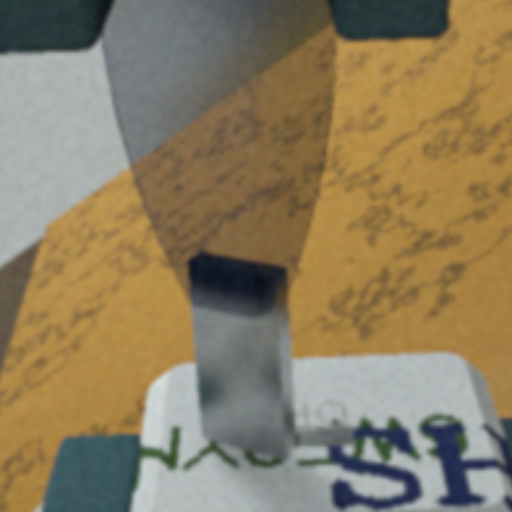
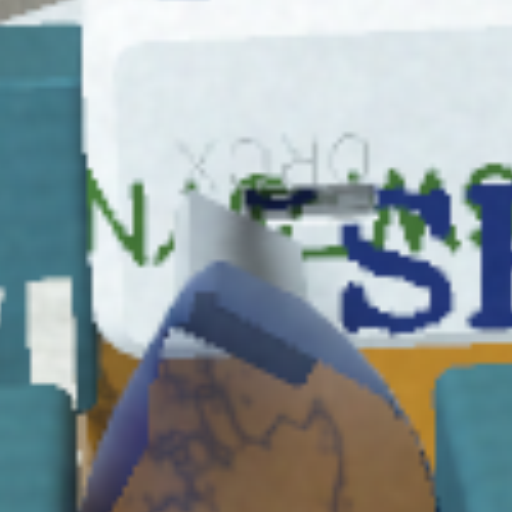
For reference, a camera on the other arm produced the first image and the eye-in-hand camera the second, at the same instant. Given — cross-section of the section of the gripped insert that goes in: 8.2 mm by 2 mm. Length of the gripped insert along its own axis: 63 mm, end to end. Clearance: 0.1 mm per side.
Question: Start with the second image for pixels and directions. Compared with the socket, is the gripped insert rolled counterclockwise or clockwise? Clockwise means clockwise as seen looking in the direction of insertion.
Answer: clockwise

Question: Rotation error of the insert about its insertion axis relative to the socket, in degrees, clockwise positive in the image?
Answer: +29

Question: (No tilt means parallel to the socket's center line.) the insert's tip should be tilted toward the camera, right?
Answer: yes

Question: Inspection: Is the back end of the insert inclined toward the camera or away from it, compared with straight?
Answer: The back end is inclined 4° toward the camera.

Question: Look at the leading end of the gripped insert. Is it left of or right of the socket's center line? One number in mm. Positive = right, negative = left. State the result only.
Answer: -5

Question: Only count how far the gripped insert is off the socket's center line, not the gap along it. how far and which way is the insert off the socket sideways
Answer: 5 mm left

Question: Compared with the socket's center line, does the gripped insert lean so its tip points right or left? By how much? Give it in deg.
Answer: right, 1°
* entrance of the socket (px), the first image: [304, 436]
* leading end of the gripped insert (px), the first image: [248, 443]
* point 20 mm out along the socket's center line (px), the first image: [298, 229]
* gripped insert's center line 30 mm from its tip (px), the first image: [225, 107]
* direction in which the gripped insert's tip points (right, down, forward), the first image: [0.05, 0.96, 0.28]
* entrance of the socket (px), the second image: [310, 205]
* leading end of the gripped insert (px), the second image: [237, 227]
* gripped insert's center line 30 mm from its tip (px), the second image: [254, 461]
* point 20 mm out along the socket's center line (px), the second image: [340, 367]
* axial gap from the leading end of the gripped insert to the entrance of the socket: 0 mm
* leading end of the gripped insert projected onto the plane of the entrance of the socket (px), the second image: [237, 224]
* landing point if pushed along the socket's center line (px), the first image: [248, 447]

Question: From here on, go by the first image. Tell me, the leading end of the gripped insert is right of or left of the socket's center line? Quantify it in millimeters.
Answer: left, 5 mm

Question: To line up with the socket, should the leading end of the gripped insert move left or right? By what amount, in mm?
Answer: right, 5 mm
